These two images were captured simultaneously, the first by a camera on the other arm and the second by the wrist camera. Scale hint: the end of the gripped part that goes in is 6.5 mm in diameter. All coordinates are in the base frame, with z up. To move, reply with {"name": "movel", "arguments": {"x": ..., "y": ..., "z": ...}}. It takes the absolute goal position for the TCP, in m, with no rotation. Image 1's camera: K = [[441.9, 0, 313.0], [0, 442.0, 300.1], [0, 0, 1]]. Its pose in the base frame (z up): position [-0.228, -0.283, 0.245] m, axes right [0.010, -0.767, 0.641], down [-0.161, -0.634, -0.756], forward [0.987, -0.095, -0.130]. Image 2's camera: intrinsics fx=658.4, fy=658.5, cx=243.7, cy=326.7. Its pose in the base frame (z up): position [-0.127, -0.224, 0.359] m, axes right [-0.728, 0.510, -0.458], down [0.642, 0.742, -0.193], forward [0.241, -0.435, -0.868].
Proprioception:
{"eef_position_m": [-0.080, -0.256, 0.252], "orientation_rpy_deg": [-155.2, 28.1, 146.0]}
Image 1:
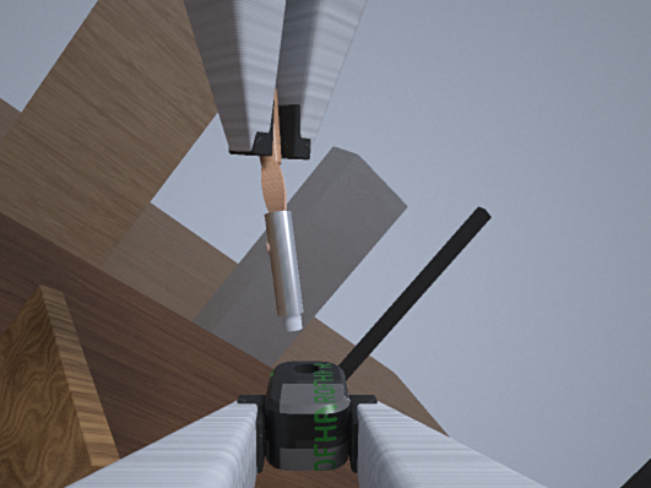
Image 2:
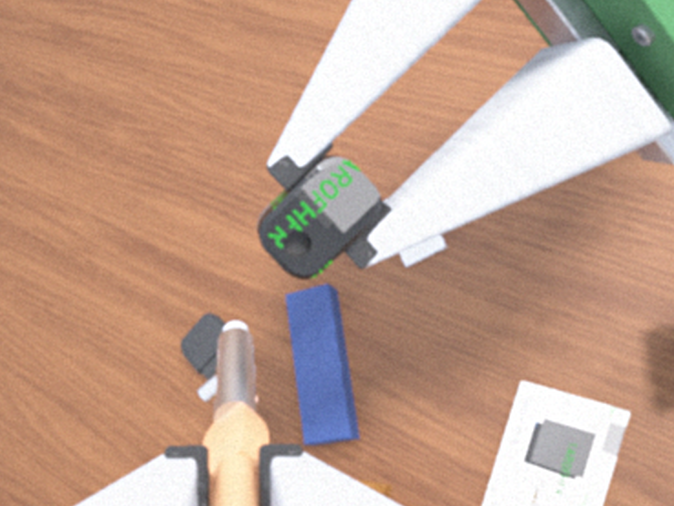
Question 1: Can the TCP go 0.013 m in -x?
{"name": "movel", "arguments": {"x": -0.093, "y": -0.256, "z": 0.252}}
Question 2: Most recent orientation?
[-155.2, 28.1, 146.0]
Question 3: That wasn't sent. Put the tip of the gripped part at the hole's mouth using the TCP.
{"name": "movel", "arguments": {"x": -0.106, "y": -0.263, "z": 0.252}}
